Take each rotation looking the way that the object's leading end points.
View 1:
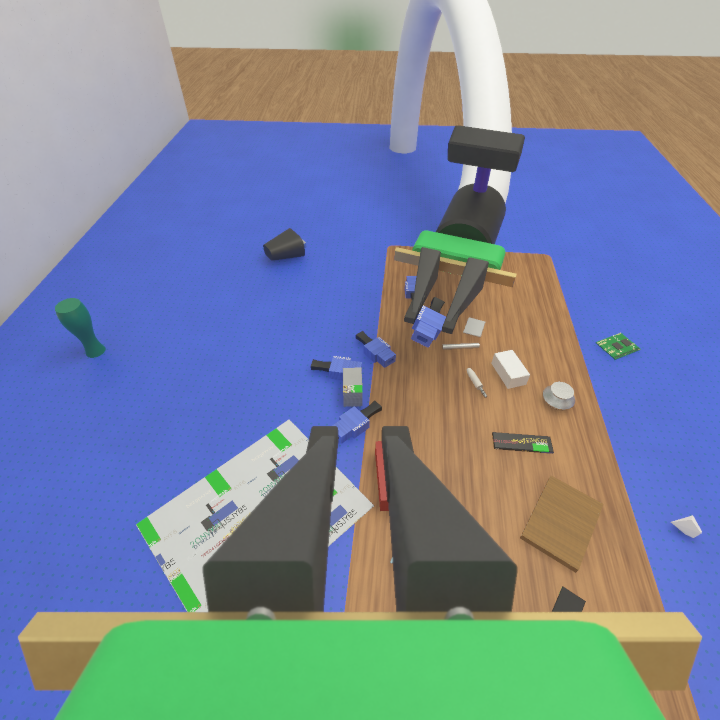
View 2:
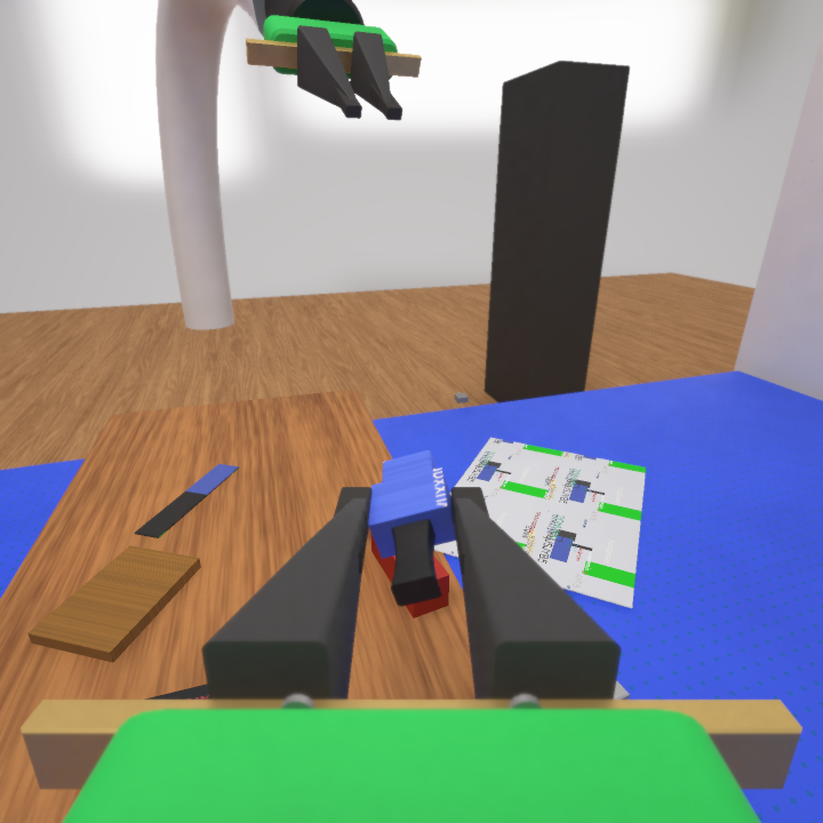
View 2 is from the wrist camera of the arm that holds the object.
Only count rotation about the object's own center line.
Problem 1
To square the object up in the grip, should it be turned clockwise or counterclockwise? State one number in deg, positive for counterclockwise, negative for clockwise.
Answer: -16
